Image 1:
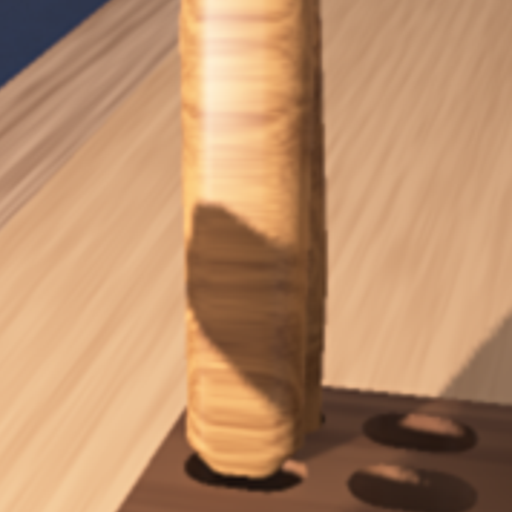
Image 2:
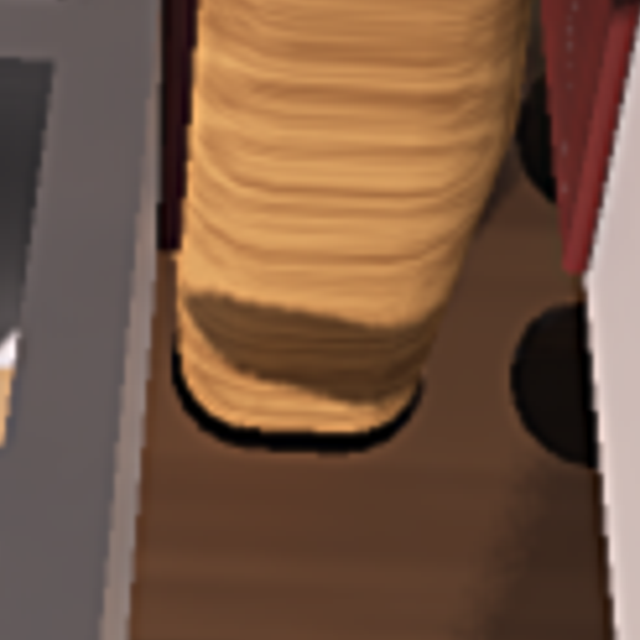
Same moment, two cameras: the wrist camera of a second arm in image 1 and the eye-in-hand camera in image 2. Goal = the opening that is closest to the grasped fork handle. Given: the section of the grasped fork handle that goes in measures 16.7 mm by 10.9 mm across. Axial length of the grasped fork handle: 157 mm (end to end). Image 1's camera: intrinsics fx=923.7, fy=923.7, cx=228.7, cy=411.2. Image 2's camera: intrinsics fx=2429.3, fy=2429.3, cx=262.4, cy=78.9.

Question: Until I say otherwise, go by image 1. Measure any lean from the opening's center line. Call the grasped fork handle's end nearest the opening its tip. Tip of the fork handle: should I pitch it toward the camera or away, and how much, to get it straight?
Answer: Away, 6°
